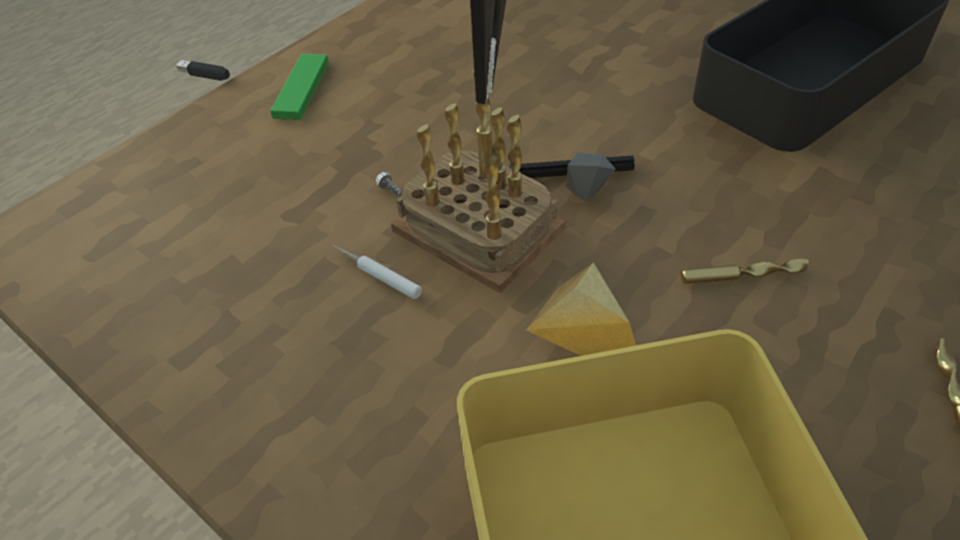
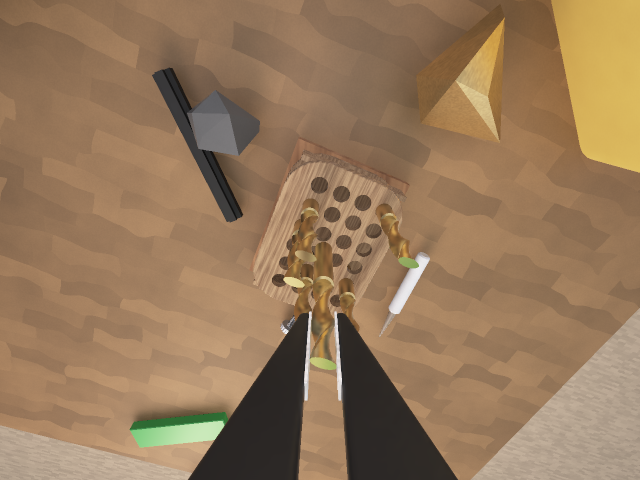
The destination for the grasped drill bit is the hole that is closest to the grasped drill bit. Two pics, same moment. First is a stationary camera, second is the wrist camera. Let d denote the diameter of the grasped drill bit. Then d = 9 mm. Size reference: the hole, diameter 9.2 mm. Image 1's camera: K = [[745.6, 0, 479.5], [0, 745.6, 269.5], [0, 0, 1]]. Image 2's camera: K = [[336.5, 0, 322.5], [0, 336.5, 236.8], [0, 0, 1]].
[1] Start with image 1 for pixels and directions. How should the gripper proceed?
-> It's lined up and straight, so guide it straight in.
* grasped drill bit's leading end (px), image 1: [486, 173]
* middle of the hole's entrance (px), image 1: [487, 195]
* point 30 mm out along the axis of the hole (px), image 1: [485, 159]
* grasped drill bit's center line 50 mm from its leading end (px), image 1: [483, 107]
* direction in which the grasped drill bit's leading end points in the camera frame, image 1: [0.05, 0.67, 0.74]
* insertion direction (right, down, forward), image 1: [0.05, 0.67, 0.74]
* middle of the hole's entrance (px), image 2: [323, 234]
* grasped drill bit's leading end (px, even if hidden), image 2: [323, 249]
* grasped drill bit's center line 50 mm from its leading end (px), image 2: [323, 307]
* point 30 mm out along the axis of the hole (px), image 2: [323, 259]
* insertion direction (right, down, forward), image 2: [0.00, -0.41, 0.91]
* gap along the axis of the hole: 19 mm
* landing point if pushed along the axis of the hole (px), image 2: [323, 234]
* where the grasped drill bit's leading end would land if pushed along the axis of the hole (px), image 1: [487, 195]
